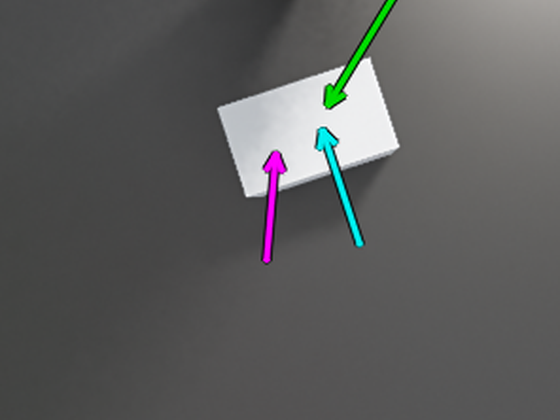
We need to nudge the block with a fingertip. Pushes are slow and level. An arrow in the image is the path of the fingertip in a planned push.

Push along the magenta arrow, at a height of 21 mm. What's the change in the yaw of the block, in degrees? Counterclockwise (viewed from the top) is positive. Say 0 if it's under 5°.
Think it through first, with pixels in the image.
The push goes from (266, 260) to (275, 154).
In the image, it goes mostly up.
The center of mass is at (310, 132).
The push's line passes left of the center of mass.
Pushing up, left of the center of mass, turns it clockwise.
Answer: -21
